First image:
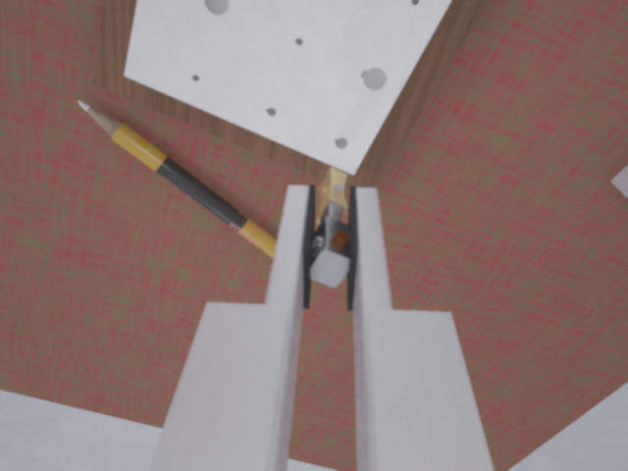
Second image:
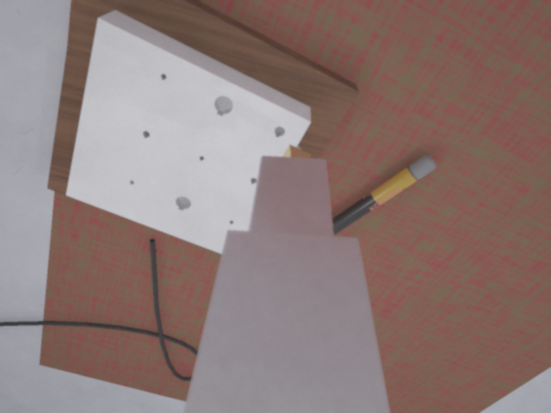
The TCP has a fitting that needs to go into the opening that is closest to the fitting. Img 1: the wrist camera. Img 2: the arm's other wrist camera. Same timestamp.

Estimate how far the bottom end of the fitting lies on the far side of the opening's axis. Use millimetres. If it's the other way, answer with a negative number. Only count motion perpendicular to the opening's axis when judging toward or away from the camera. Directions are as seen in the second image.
3
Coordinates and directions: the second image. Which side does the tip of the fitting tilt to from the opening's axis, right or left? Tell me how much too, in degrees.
0°
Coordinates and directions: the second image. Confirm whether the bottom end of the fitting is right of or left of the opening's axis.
right
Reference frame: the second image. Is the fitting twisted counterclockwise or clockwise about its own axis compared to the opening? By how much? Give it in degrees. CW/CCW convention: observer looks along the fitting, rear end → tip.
1° clockwise
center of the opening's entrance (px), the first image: (341, 143)
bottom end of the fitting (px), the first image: (333, 175)
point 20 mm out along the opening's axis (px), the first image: (341, 166)
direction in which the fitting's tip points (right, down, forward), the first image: [0.04, -0.59, 0.80]
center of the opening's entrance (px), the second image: (279, 131)
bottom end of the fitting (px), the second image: (296, 150)
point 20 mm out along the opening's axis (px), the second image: (277, 152)
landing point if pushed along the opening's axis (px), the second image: (297, 138)
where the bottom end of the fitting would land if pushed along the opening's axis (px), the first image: (333, 161)
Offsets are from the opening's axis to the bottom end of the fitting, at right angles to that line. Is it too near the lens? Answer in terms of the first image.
No
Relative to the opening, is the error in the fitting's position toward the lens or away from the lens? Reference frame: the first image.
Away from the lens
